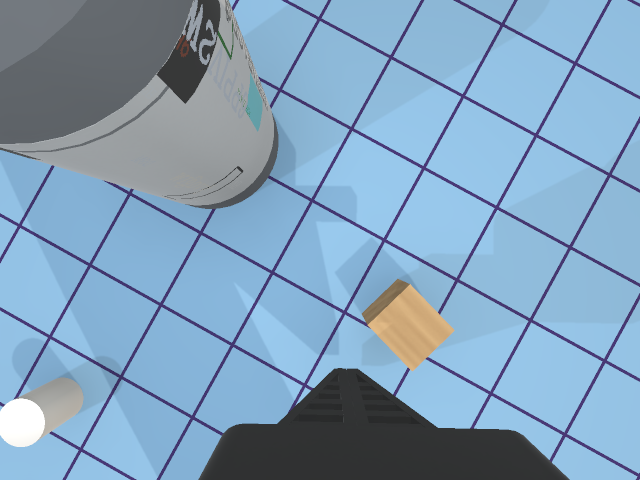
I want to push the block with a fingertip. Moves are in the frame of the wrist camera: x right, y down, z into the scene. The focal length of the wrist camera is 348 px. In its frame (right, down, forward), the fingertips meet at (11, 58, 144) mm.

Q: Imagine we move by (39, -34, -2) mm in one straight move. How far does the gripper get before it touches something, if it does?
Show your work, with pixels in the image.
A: Path of the gripper's tip: (345, 379) to (443, 297)
Height above the table: 13 mm to 16 mm
After 15 mm, a finger hits the block at (395, 352).
Answer: About 15 mm

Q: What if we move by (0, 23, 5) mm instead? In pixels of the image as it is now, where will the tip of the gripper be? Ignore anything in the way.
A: (345, 429)

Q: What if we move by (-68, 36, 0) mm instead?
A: (182, 466)
